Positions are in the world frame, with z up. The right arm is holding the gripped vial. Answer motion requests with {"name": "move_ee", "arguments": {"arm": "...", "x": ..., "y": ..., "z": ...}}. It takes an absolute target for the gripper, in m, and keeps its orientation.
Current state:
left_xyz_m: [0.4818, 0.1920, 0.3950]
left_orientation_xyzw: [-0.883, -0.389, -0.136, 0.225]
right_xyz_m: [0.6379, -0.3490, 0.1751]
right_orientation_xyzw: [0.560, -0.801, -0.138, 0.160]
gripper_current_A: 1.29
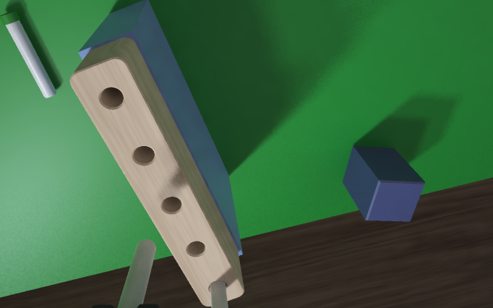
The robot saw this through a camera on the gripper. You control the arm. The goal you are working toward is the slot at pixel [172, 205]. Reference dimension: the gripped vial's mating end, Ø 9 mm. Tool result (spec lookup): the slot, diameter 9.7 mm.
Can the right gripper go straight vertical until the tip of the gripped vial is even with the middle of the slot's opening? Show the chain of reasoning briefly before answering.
Now at [0.6379, -0.3490, 0.1751]
Move by [0.0000, 0.0000, -0.0195]
x: 0.6379 + 0.0000 = 0.6379
y: -0.3490 + 0.0000 = -0.3490
z: 0.1751 - 0.0195 = 0.1556
=> {"name": "move_ee", "arguments": {"arm": "right", "x": 0.6379, "y": -0.3490, "z": 0.1556}}
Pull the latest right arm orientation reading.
[0.560, -0.801, -0.138, 0.160]
